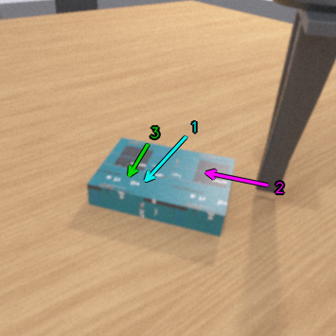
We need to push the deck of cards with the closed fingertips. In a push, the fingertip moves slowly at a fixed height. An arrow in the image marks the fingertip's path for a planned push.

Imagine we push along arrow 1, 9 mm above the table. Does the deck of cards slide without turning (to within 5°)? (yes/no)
no
